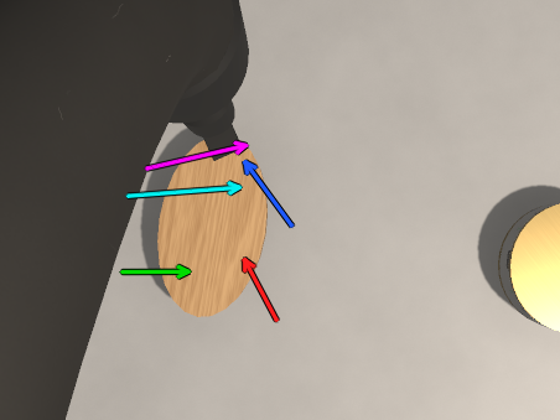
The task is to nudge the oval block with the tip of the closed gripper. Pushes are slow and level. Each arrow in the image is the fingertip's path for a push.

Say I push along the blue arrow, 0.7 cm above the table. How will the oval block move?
It slides, and turns counterclockwise by about 15° (seen from above).
